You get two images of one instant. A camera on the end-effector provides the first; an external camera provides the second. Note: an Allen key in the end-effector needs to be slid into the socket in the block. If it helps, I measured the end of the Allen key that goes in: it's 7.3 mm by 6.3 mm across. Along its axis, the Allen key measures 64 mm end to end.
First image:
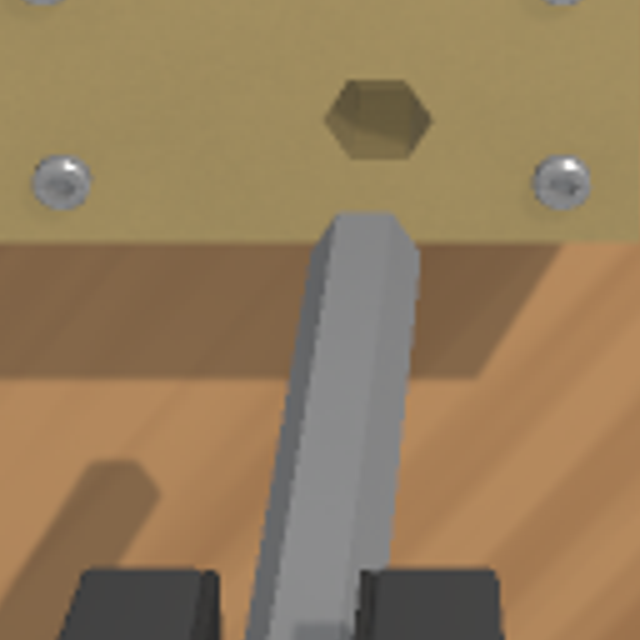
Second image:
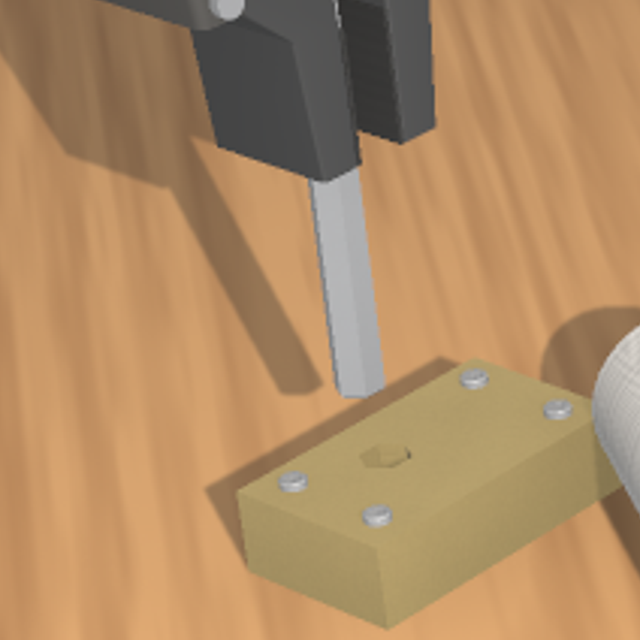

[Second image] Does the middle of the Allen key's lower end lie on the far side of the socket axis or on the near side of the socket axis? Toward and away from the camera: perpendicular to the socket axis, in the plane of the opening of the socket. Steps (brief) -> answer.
The second image: leading end at [360, 388], socket at [385, 455]
The first image: leading end at [366, 248], socket at [378, 120]
Let g be the gap along the axis, d the offset away from the second image's camera, and s the offset to the right in the second image
s ≈ -2.1 mm
In the second image it looks 9.7 mm out along the axis: 0.88 g + 0.48 d = 9.7
In the first image it looks 0.3 mm across the axis (right is positive): -0.54 d - 0.84 s = 0.3
Solving: g = 9.5 mm, d = 2.7 mm
Answer: Far side

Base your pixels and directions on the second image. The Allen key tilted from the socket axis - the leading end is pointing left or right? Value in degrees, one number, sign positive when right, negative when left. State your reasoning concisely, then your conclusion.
Leading end at [360, 388]
20 mm back along its center line: [343, 259]
If it were straight, that would be at [343, 260]
The difference has a component of 0.9 px right
At about 7.45 px/mm, that's 0.9 / 7.45 = 0.1 mm
Its back end leans asin(0.1 / 20) = 0° that way
Answer: 0

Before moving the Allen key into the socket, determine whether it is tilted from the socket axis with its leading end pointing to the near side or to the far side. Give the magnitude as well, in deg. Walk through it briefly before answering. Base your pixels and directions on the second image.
Leading end at [360, 388]
20 mm back along its center line: [343, 259]
If it were straight, that would be at [343, 260]
The difference has a component of 0.9 px to the far side
At about 3.23 px/mm, that's 0.9 / 3.23 = 0.3 mm
Its back end leans asin(0.3 / 20) = 1° that way, so its leading end points to the near side
Answer: Near side, 1 deg
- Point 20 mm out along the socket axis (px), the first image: [355, 308]
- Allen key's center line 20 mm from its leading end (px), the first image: [336, 466]
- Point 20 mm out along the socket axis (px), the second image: [368, 328]
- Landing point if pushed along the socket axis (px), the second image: [368, 448]
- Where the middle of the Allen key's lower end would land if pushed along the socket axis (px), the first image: [376, 163]
